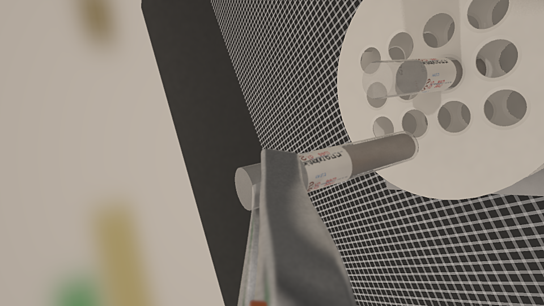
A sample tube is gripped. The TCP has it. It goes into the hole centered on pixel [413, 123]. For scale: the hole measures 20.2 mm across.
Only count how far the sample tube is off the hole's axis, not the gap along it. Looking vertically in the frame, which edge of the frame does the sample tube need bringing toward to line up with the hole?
The top edge
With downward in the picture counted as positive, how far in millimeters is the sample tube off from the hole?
+13.1 mm
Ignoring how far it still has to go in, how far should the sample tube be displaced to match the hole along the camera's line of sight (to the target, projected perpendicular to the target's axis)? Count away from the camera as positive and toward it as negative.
+8.6 mm
